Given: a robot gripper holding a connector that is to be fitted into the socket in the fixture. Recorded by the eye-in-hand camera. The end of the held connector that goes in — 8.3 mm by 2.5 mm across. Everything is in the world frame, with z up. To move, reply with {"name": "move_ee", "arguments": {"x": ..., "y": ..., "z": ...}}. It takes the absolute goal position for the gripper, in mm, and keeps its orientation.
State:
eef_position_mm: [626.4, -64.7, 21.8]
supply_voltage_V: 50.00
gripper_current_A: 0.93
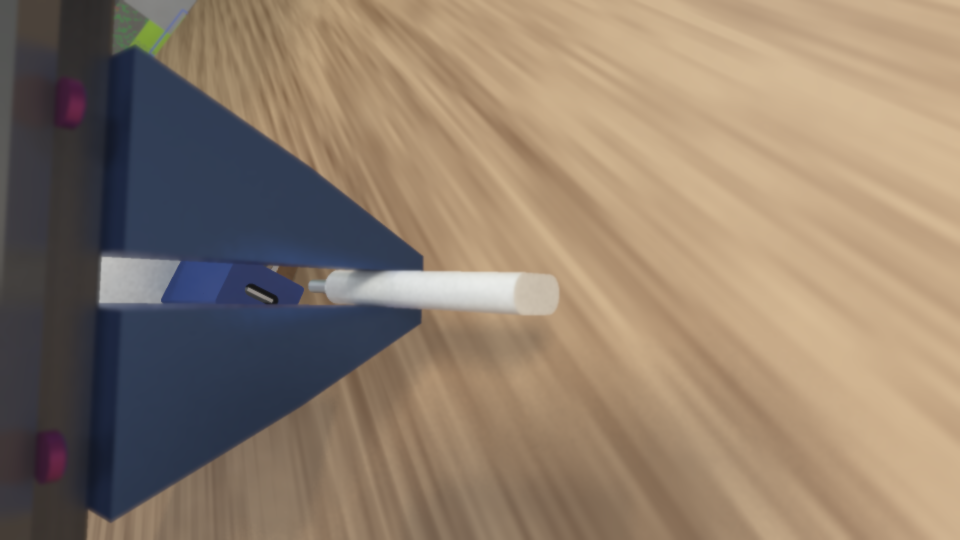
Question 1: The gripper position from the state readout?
[626.4, -64.7, 21.8]
